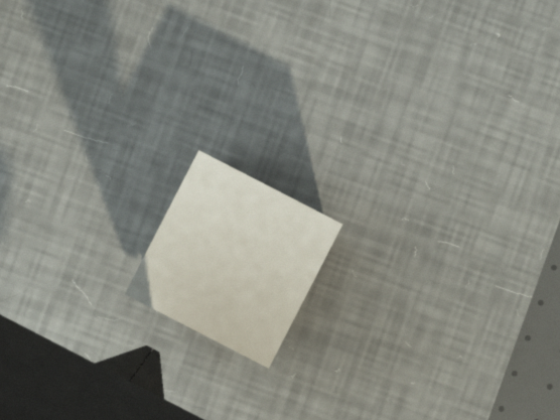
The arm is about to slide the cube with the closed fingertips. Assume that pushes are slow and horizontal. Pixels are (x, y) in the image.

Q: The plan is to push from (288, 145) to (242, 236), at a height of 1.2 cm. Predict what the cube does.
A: It slides along with almost no turn.

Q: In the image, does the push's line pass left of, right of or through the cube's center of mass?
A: Through it

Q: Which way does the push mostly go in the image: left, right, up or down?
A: down
